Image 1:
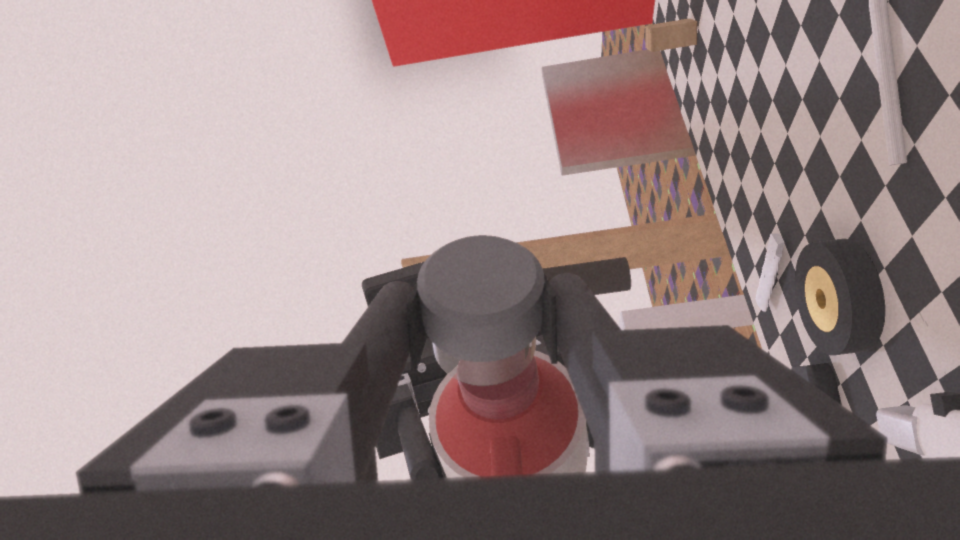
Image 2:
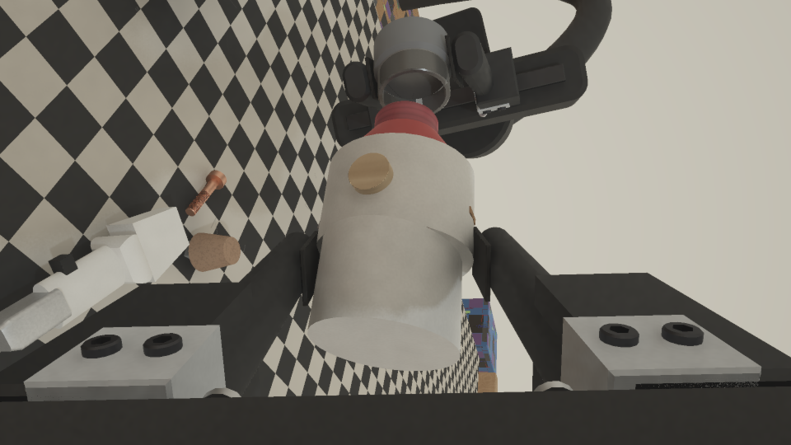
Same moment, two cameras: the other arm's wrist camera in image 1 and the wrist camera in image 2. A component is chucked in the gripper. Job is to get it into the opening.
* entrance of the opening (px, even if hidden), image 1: [484, 343]
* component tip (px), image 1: [496, 366]
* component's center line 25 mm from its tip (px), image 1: [505, 411]
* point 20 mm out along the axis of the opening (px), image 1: [487, 386]
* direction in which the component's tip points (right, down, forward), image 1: [-0.15, -0.67, -0.73]
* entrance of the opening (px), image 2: [414, 96]
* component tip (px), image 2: [406, 121]
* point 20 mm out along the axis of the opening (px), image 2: [416, 138]
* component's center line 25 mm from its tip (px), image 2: [401, 179]
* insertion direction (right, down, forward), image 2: [-0.02, -0.88, 0.47]
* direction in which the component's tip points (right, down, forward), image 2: [0.09, -0.88, 0.46]
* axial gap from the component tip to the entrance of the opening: 13 mm
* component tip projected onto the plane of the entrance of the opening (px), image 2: [405, 94]
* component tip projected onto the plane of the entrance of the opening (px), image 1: [494, 338]
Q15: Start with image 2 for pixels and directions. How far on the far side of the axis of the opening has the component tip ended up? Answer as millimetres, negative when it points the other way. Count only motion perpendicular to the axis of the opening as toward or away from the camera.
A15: -1
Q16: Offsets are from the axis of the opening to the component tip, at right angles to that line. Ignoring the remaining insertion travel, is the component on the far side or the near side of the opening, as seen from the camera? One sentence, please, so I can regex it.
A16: It is on the near side.
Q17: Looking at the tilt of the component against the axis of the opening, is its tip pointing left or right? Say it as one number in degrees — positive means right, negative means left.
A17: 6
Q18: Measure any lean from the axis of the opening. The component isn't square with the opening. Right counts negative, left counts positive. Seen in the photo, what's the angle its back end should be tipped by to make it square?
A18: -6°
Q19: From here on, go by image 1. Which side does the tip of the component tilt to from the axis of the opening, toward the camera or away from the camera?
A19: toward
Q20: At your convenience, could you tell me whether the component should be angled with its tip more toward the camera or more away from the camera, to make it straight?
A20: Away
